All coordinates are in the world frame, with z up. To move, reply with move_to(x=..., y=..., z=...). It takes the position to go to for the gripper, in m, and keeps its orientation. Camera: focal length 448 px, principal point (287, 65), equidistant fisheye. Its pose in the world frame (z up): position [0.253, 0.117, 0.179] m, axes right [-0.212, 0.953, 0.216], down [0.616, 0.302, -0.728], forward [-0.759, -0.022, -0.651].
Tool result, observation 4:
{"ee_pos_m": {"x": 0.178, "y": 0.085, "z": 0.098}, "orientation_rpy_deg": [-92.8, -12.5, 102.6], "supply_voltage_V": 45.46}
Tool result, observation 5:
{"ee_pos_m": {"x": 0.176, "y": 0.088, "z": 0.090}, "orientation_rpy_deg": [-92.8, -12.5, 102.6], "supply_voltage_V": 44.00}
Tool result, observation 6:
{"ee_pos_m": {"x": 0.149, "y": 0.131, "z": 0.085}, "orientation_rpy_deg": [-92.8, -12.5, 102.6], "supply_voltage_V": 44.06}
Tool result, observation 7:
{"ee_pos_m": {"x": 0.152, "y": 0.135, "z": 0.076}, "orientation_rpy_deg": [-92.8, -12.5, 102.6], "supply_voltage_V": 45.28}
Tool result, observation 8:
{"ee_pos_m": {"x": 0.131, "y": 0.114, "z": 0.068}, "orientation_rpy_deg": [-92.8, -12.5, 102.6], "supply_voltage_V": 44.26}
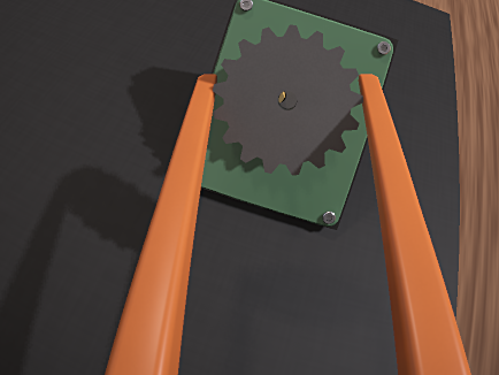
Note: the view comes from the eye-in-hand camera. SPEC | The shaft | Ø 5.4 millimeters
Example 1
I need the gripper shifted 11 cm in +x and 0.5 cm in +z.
move_to(x=0.241, y=0.114, z=0.073)

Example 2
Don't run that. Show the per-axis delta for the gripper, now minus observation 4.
{"x": -0.047, "y": 0.029, "z": -0.030}

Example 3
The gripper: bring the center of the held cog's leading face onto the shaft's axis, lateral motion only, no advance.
move_to(x=0.132, y=0.109, z=0.067)

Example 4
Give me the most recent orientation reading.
[-92.8, -12.5, 102.6]
